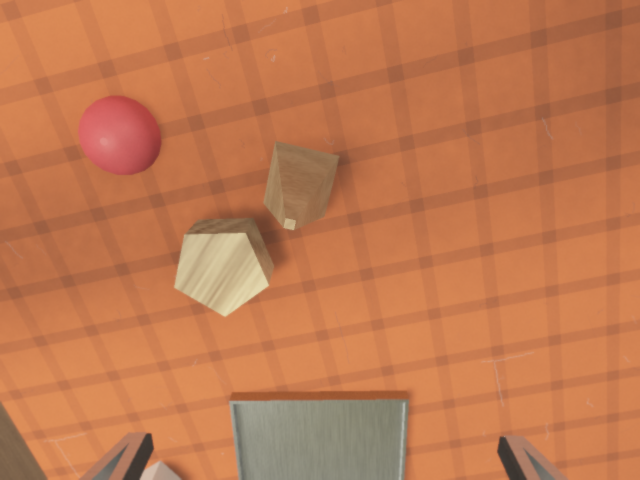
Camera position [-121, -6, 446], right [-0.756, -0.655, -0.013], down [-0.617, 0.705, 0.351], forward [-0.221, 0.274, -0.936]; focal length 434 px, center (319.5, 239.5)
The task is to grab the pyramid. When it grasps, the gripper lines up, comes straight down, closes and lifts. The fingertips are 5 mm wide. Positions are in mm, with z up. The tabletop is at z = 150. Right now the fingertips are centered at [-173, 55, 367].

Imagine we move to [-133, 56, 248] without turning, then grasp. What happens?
The fingers miss it, and close on air.

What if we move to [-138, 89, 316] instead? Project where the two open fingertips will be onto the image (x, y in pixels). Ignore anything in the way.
[70, 331] and [302, 333]

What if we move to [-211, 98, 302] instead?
[230, 425] and [422, 427]
